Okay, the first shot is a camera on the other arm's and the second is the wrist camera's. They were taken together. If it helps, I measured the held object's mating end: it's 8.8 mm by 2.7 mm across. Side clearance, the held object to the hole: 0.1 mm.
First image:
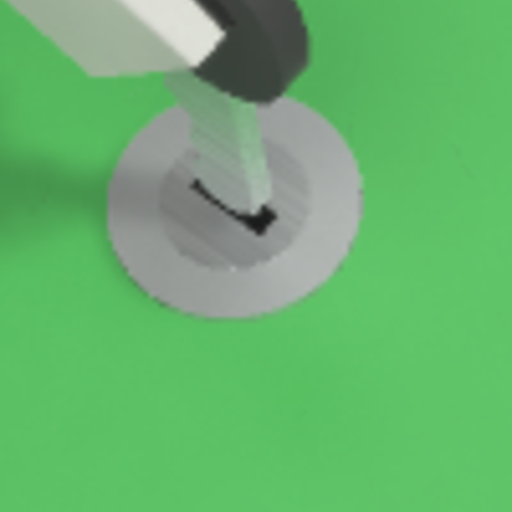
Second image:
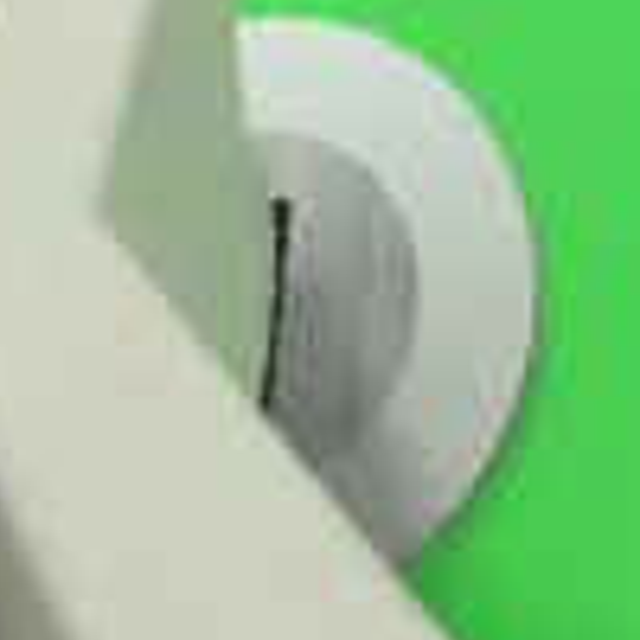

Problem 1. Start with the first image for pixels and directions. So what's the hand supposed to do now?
It's lined up and straight, so slide it straight in.
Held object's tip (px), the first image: (231, 193)
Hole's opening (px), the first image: (234, 201)
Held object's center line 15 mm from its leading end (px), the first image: (213, 118)
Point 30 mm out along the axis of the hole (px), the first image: (196, 44)
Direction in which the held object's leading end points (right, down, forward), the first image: [0.01, 0.44, 0.90]
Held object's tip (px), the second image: (241, 300)
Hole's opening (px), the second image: (247, 307)
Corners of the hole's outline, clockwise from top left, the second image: (226, 198), (292, 198), (270, 421), (201, 421)
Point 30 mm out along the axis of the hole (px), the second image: (66, 150)
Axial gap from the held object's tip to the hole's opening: 1.8 mm
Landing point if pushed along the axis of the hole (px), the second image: (250, 307)
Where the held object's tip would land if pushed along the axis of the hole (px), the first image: (233, 201)
